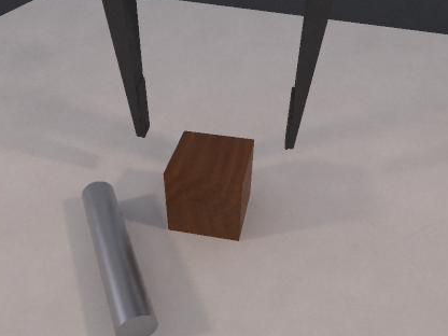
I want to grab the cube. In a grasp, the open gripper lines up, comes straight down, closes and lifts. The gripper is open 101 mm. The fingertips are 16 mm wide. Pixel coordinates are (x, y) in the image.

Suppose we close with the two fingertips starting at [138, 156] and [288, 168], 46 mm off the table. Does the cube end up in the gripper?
Yes
